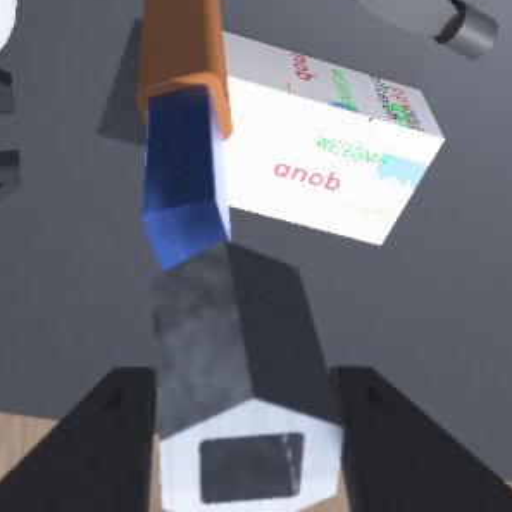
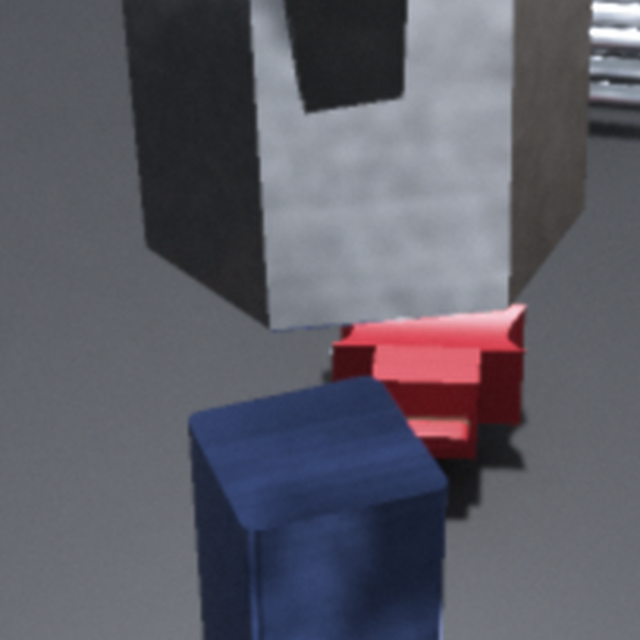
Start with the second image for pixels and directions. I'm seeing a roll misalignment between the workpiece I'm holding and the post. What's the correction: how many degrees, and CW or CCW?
14° CCW
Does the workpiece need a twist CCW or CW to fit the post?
It needs a 14° twist CCW.
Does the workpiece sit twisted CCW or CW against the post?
It sits twisted 14° CW.
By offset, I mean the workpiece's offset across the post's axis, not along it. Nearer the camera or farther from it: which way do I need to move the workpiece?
Nearer the camera.
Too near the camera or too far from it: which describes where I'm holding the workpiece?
Too far from it.
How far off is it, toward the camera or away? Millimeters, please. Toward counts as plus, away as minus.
-5.9 mm
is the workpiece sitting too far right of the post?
yes
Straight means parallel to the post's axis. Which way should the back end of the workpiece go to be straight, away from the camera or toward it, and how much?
Toward the camera, 4 degrees.
